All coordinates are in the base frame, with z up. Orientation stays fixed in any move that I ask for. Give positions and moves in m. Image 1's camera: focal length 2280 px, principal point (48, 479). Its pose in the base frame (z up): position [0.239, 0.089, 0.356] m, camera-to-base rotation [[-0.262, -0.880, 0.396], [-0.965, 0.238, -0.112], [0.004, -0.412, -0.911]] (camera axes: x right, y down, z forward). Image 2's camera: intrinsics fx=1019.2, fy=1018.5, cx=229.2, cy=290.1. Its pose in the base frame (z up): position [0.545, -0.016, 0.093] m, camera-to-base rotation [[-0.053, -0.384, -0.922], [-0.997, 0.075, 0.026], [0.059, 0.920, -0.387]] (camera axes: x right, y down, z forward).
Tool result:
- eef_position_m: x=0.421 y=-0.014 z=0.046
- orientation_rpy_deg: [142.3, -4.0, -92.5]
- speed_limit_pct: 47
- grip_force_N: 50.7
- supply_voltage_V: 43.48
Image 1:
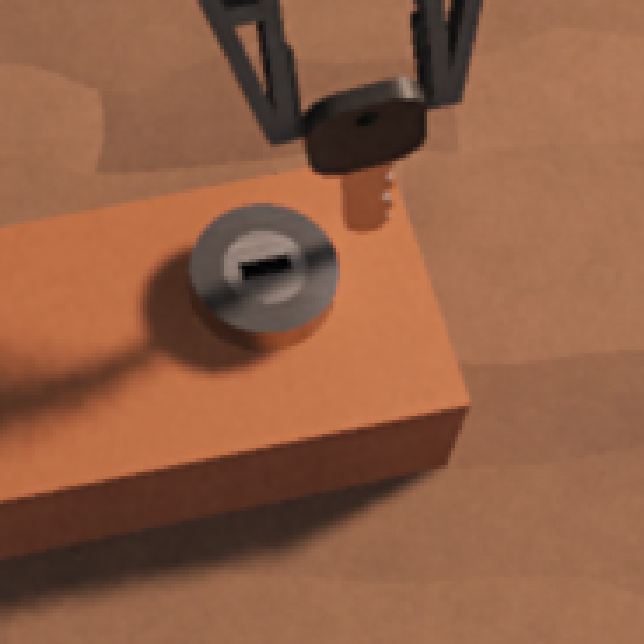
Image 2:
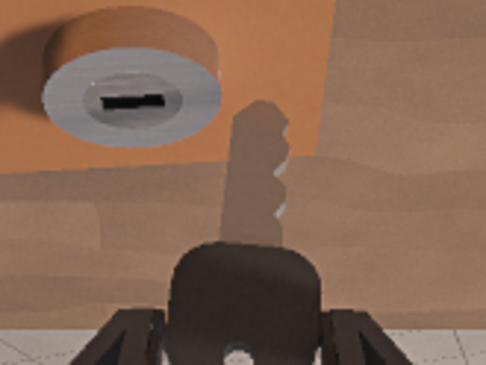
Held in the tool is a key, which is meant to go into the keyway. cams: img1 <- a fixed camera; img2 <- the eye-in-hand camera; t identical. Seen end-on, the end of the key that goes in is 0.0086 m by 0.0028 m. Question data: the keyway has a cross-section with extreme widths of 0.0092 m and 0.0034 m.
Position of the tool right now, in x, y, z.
x=0.421 y=-0.014 z=0.046
